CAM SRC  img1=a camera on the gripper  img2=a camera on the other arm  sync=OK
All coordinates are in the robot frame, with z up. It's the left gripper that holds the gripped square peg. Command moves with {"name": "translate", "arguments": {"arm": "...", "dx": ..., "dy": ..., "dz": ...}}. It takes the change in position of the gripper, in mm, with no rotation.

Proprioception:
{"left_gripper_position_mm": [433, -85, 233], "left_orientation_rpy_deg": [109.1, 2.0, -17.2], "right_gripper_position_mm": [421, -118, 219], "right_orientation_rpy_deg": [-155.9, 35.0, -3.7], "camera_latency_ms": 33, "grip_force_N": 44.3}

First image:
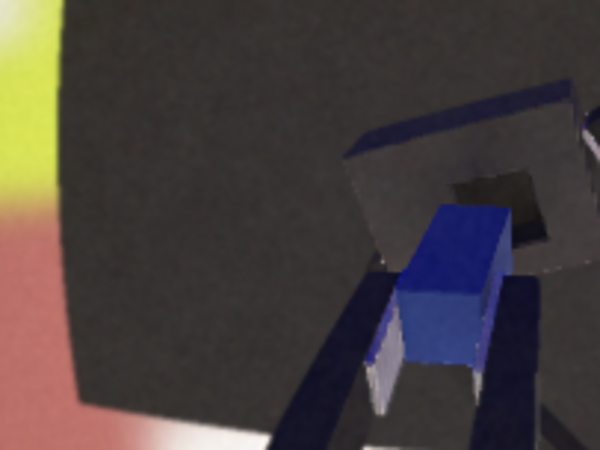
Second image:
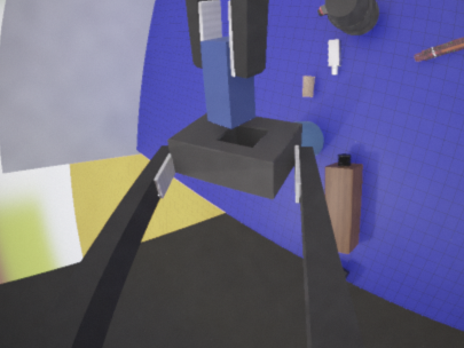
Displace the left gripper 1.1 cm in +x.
{"name": "translate", "arguments": {"arm": "left", "dx": 11, "dy": 0, "dz": 0}}
